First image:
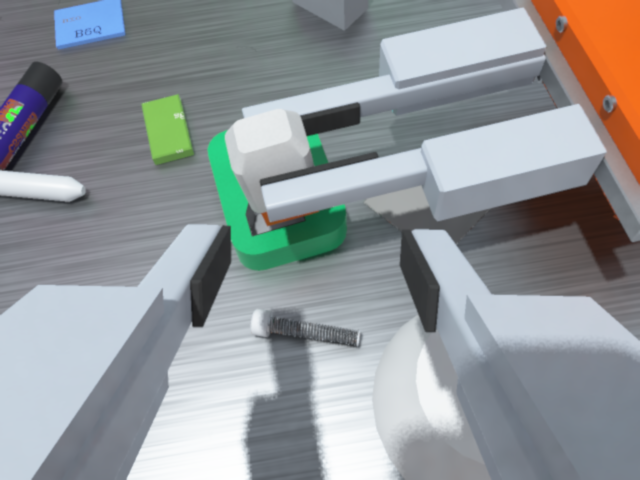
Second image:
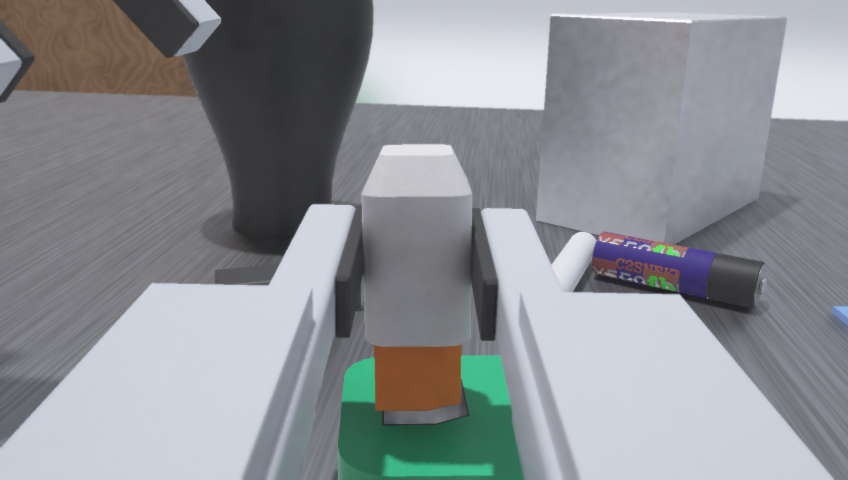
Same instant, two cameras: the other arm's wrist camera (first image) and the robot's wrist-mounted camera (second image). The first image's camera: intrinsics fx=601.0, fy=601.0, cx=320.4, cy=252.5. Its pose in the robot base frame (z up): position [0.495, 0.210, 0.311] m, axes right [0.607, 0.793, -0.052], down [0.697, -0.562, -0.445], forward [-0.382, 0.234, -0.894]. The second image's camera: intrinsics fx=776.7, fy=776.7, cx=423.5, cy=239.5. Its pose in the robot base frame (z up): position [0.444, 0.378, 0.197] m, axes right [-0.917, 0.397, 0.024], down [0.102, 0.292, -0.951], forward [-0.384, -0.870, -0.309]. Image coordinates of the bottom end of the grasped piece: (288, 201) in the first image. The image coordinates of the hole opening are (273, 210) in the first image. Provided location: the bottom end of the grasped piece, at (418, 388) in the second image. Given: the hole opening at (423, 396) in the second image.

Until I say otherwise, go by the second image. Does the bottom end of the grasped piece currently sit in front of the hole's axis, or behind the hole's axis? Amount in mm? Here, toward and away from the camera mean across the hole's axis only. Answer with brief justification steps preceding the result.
The second image: bottom at (418, 388), hole at (423, 396)
The first image: bottom at (288, 201), hole at (273, 210)
Let g be the gap along the axis, d the offset away from the second image's camera, and s the offset to the right in the second image
s ≈ -1.0 mm
In the second image it looks 1.4 mm out along the axis: 0.87 g + 0.49 d = 1.4
In the first image it looks 6.0 mm across the axis (right is positive): -1.0 d = 6.0
Solving: g = 5.0 mm, d = -6.0 mm
Answer: In front, 6.0 mm
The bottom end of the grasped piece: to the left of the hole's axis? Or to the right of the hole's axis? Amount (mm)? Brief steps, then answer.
Bottom at (418, 388), hole at (423, 396)
Gap along the axis ≈ 5.1 mm
Pushed straight in, it lands at (418, 412)
Its miss has a component of 5.1 px to the left
Scale that way ≈ 5.28 px/mm
Offset = 5.1 / 5.28 = 1.0 mm
Answer: Left, 1.0 mm
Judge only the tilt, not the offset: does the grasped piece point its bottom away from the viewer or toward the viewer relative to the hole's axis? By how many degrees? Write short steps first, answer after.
Bottom at (418, 388)
30 mm back along its center line: (417, 229)
If it were straight, that would be at (422, 232)
The difference has a component of 4.3 px away from the viewer
At about 1.72 px/mm, that's 4.3 / 1.72 = 2.5 mm
Its top leans asin(2.5 / 30) = 5° that way, so its bottom points toward the viewer
Answer: Toward, 5 degrees
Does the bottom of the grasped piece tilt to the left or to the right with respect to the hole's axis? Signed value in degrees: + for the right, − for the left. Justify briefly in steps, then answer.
Bottom at (418, 388)
30 mm back along its center line: (417, 229)
If it were straight, that would be at (422, 232)
The difference has a component of 5.4 px to the left
At about 5.77 px/mm, that's 5.4 / 5.77 = 0.9 mm
Its top leans asin(0.9 / 30) = 2° that way, so its bottom points to the right
Answer: +2
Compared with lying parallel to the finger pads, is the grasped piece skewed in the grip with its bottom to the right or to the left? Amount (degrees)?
Right, 2 degrees
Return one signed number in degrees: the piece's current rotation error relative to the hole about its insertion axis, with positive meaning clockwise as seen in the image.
3
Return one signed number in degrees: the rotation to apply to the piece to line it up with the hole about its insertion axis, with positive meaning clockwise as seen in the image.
-3
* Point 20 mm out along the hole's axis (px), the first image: (265, 180)
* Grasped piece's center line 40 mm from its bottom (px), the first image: (264, 138)
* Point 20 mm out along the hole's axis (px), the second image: (426, 300)
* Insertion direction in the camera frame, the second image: [-0.02, 0.95, 0.31]
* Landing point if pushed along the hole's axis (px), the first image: (289, 208)
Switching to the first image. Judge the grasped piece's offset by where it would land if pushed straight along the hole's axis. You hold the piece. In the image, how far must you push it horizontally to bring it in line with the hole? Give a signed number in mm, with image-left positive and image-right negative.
+6.1 mm
